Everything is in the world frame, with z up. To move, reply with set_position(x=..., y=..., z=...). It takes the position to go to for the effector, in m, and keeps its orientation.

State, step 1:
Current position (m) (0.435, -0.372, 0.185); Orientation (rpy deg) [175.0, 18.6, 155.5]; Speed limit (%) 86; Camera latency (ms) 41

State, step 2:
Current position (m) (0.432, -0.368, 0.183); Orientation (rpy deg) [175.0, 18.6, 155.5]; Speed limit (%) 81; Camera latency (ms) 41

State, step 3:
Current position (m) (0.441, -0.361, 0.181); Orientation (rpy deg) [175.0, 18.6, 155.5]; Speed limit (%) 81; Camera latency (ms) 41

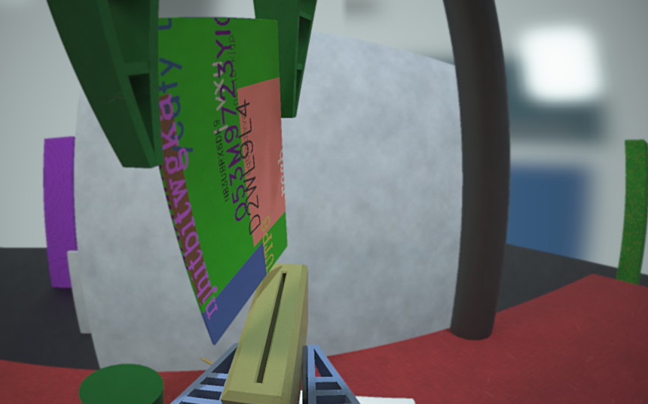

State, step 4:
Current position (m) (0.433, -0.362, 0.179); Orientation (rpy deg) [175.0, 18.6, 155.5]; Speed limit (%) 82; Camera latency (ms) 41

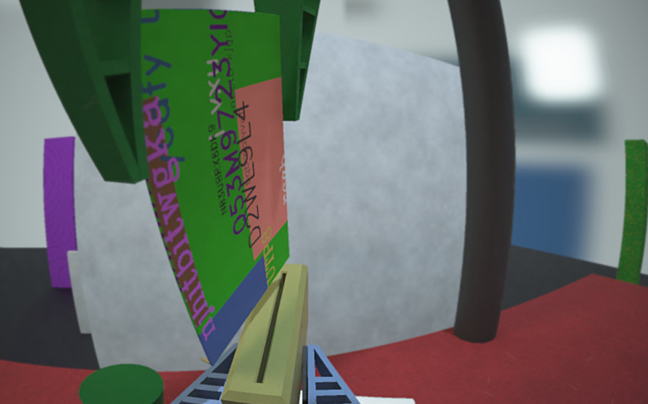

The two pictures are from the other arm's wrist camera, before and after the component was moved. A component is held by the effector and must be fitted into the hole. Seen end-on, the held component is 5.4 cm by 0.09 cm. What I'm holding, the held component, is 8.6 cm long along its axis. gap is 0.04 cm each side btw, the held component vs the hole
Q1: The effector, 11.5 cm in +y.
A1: set_position(x=0.433, y=-0.247, z=0.179)
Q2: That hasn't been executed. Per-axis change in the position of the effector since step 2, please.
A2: (0.001, 0.006, -0.004)
